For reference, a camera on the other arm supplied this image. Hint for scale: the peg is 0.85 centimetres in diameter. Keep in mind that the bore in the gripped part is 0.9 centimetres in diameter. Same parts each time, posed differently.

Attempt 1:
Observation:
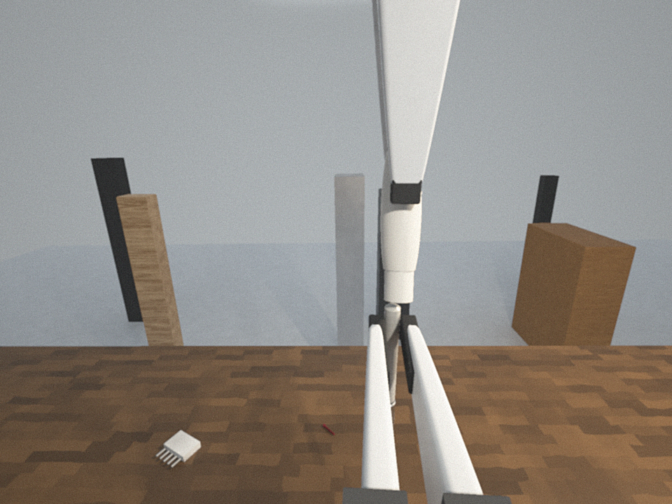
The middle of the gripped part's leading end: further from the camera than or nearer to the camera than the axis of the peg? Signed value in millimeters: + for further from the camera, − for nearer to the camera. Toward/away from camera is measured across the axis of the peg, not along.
-3.3
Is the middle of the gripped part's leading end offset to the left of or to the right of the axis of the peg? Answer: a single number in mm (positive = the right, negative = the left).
2.7
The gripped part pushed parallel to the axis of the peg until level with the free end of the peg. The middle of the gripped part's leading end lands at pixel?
(397, 308)
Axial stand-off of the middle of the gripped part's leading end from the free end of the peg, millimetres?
4.9 mm

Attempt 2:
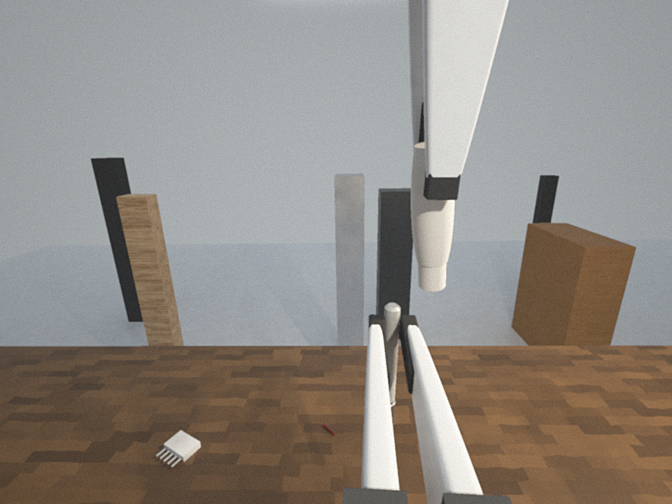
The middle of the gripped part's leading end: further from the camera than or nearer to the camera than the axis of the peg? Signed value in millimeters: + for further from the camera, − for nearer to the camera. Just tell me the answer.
15.7
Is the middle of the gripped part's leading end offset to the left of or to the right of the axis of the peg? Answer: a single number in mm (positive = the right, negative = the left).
19.8
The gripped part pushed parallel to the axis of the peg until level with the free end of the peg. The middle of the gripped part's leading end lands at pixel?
(430, 295)
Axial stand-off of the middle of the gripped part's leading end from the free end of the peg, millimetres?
6.9 mm

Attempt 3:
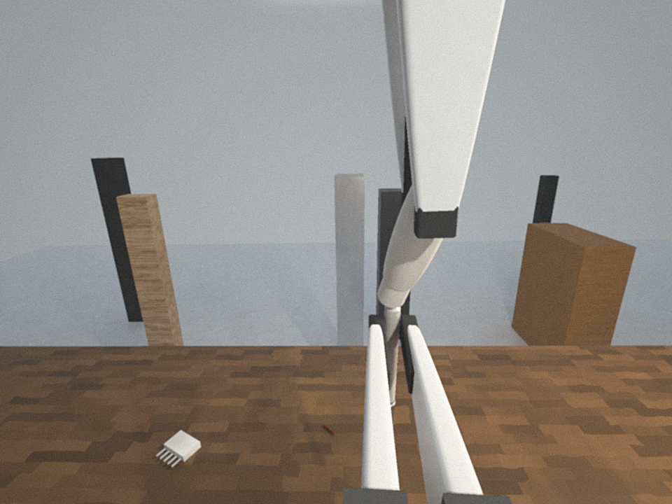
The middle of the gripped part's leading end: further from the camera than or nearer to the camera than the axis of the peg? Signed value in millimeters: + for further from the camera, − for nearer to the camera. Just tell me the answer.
-1.0
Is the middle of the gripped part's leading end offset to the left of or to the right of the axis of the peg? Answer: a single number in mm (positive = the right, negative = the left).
-1.2
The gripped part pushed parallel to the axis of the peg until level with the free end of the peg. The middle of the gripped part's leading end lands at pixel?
(390, 305)
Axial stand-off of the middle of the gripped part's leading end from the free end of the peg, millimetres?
5.5 mm

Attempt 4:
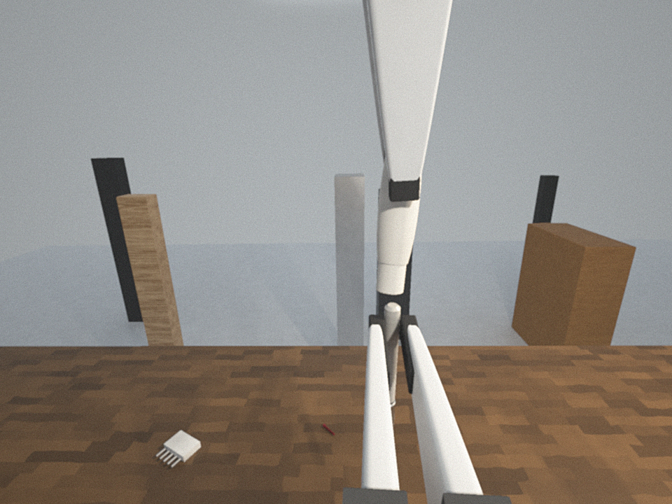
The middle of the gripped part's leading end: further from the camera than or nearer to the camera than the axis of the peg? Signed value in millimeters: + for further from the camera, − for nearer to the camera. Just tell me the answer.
4.0
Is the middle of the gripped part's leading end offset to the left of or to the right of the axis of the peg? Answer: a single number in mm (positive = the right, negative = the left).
-2.2
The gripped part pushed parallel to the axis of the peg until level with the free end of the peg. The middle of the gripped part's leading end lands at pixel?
(388, 301)
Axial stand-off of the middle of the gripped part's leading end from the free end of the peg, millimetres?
6.6 mm

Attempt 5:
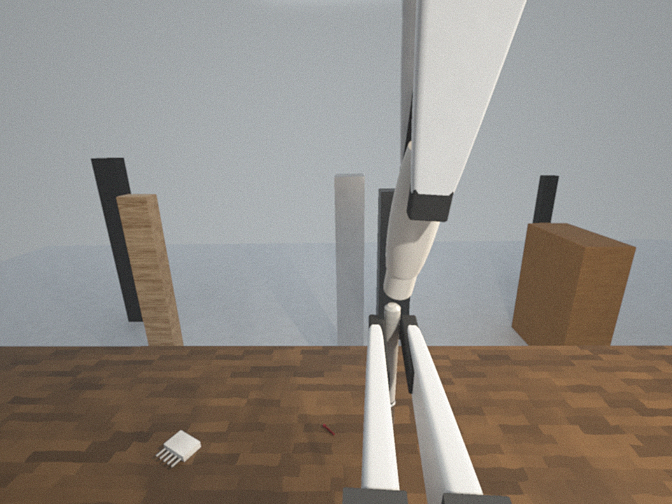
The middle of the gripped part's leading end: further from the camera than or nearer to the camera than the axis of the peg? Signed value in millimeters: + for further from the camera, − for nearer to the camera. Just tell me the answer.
-4.4
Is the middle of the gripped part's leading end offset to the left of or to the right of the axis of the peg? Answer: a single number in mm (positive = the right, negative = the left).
2.1
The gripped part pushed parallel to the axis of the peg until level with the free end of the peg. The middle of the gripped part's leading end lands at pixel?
(396, 309)
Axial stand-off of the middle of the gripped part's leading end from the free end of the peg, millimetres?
11.9 mm

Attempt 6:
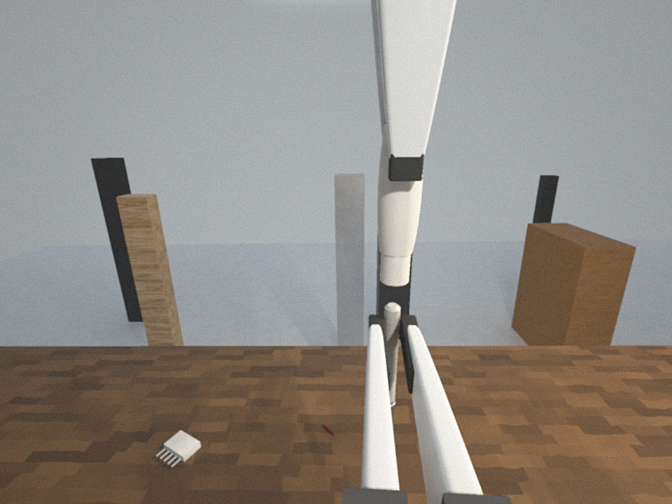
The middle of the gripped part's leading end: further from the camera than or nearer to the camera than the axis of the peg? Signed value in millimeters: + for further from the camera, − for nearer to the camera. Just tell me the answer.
0.0
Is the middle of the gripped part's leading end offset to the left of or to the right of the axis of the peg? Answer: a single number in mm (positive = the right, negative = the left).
0.0
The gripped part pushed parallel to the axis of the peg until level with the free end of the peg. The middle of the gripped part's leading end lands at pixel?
(392, 305)
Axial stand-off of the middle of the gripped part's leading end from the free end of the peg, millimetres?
14.7 mm

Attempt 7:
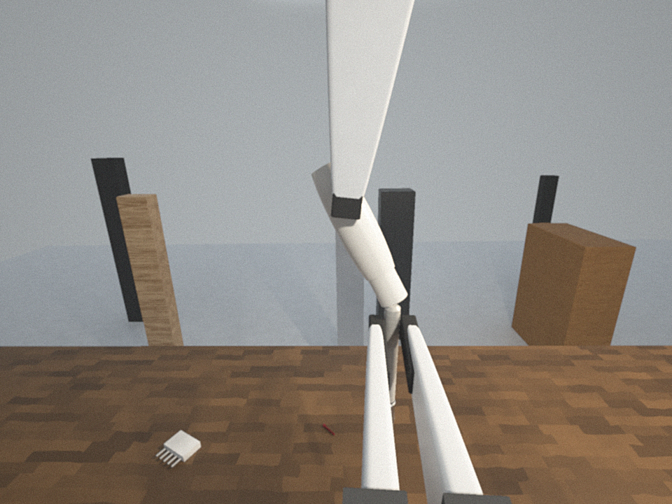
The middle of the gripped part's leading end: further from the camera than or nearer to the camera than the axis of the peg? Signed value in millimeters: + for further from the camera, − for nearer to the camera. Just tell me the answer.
-4.5
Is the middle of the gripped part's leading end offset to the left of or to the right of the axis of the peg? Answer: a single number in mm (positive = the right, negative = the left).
0.7
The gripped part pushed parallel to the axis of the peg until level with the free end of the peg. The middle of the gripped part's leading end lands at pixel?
(393, 309)
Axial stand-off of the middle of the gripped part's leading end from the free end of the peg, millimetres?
5.4 mm

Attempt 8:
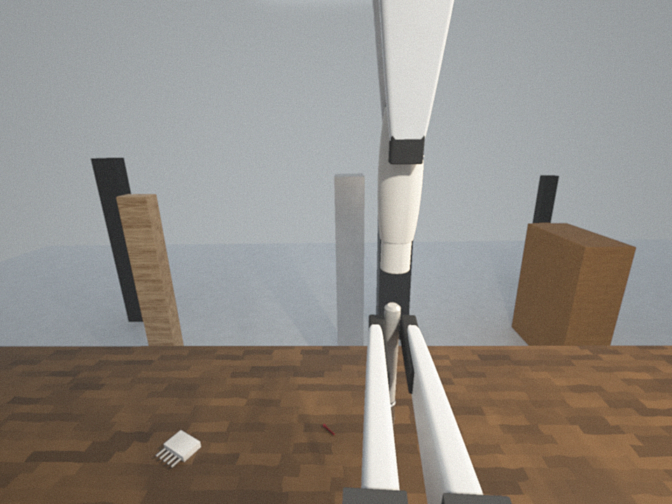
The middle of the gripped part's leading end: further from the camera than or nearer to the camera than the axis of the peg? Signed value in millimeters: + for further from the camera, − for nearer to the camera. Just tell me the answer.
0.0
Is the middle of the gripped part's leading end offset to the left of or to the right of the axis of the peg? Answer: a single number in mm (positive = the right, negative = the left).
0.0
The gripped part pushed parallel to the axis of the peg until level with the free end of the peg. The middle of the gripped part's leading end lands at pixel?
(392, 305)
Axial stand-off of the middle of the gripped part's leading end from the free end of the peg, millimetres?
21.5 mm
